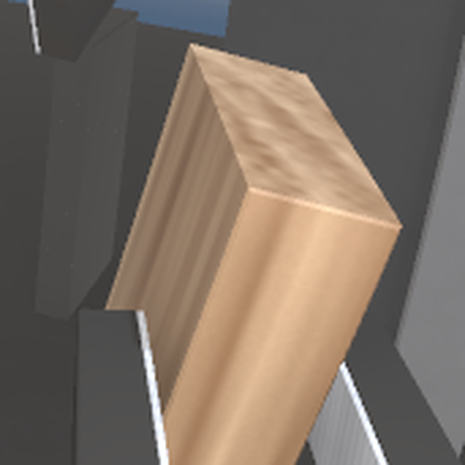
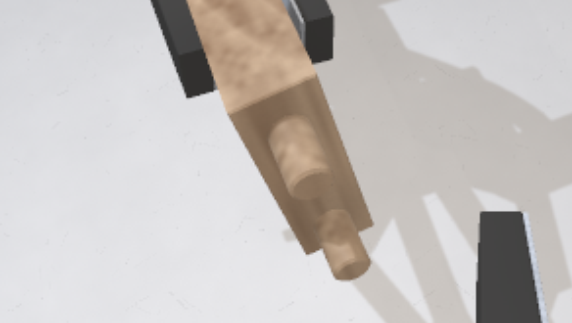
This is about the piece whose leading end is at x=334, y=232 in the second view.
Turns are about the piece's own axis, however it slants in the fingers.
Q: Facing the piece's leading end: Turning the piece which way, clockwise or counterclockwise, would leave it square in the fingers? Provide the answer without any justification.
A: clockwise
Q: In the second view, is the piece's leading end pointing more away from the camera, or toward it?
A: toward
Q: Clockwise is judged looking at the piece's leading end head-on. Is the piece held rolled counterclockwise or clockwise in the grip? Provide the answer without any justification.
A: counterclockwise
